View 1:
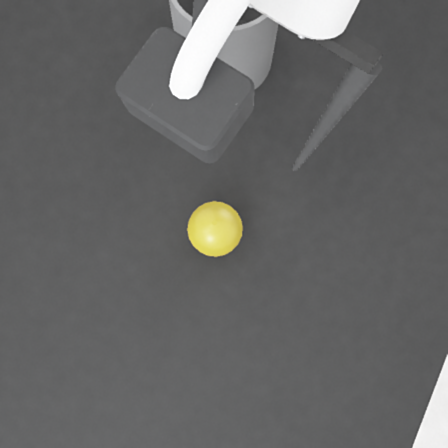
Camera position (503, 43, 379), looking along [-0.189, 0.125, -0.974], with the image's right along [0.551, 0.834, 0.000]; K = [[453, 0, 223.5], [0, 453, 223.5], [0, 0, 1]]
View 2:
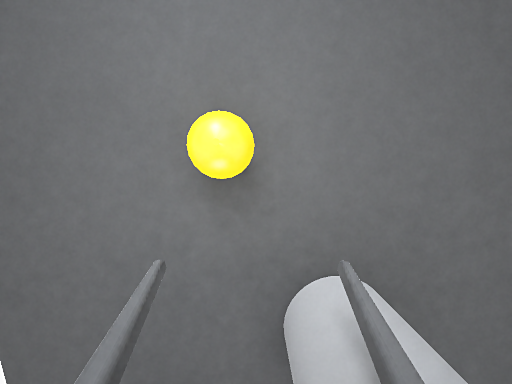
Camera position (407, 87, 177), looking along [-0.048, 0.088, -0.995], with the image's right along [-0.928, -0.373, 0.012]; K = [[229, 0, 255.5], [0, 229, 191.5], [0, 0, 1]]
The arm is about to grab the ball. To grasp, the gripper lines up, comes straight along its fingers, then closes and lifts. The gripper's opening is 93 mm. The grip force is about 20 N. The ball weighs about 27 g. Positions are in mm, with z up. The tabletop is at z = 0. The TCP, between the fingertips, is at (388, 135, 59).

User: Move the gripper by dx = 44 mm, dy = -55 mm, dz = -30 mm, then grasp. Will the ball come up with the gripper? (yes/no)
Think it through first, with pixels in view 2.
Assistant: Open fingertips: (146, 141) and (292, 143)
Their height above the table: 29 mm
Way in: clear.
The fingers overlap it by 16 mm from their tips.
Width at the pads: 41 mm
Once gripped, the pads press on it about 10° from head-on.
Weight: about 27 g
Center of mass: (221, 145)
The pads can hold that.
Answer: yes
